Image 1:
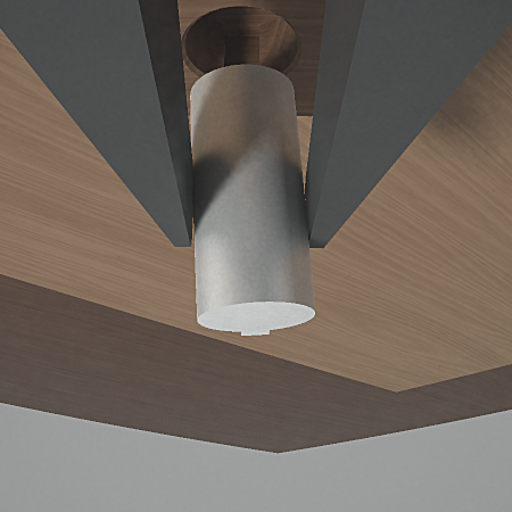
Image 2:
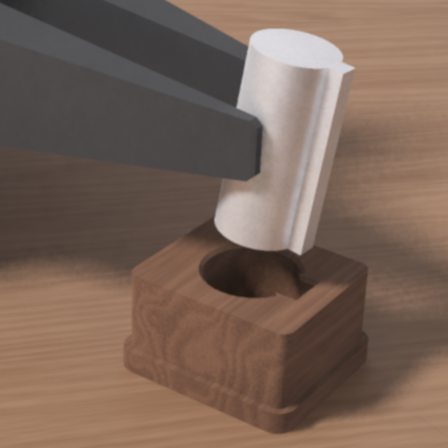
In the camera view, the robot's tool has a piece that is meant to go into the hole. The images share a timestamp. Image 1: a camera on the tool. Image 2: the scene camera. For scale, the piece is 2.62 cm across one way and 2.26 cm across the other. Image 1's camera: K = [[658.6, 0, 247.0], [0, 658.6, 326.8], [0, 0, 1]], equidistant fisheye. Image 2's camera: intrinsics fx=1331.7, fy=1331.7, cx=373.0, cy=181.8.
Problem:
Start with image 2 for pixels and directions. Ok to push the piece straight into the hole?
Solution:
No. Swing the piece's rear end 7.8° left, pivoting on its tip. Then slide it straight in.

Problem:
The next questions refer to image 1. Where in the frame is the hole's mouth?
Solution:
(241, 49)

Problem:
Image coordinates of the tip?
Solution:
(242, 94)

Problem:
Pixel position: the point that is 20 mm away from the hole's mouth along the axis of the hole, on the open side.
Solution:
(239, 116)

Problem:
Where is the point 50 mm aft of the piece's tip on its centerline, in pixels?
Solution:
(256, 316)

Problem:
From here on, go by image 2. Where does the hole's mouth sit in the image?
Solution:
(252, 269)

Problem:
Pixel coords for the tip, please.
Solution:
(258, 226)

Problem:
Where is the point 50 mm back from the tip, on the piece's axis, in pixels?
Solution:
(296, 49)

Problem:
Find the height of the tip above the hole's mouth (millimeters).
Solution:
13 mm

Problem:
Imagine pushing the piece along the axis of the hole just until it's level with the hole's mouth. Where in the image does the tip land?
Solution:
(256, 270)

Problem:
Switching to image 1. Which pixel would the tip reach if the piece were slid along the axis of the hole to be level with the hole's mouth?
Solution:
(242, 52)

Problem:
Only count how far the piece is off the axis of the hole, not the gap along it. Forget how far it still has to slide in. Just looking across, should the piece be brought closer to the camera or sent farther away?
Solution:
closer

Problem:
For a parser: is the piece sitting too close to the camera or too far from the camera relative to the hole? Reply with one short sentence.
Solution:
It is too far from the camera.
